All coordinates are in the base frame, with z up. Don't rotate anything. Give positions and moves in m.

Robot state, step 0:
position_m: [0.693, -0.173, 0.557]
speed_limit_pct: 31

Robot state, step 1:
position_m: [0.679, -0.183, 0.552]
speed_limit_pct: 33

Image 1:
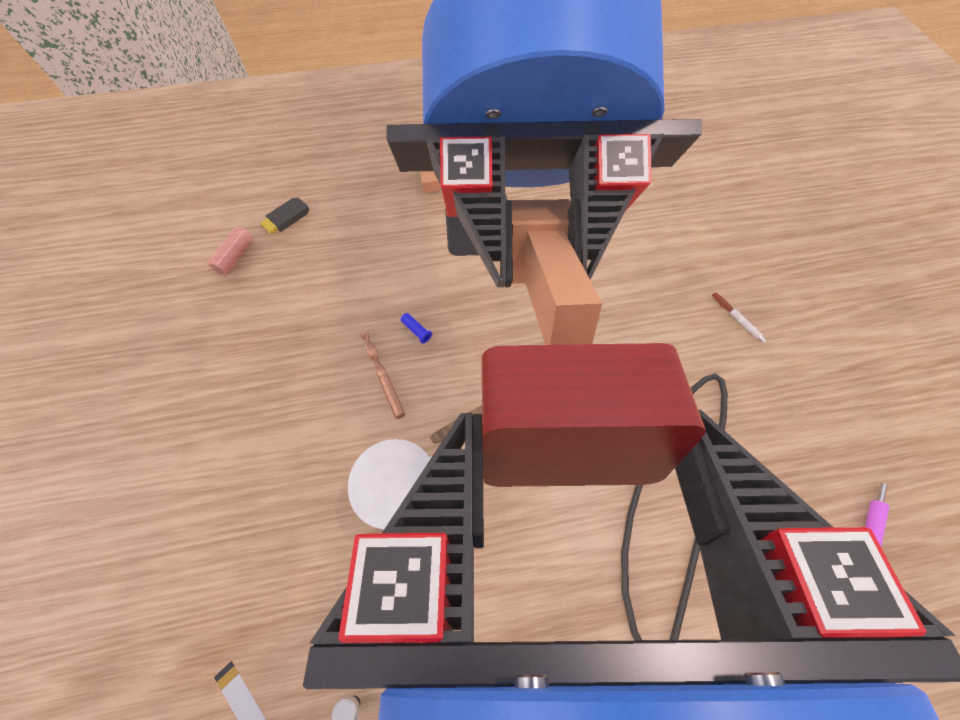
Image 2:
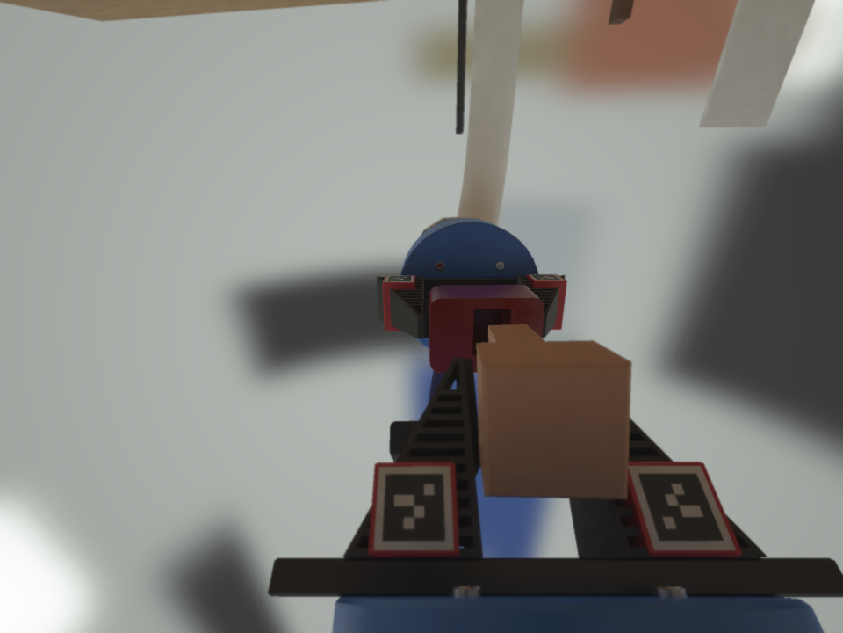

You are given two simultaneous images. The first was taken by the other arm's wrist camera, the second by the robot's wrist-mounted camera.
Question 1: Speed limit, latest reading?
33%
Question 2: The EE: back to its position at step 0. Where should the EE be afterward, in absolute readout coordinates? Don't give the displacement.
[0.693, -0.173, 0.557]
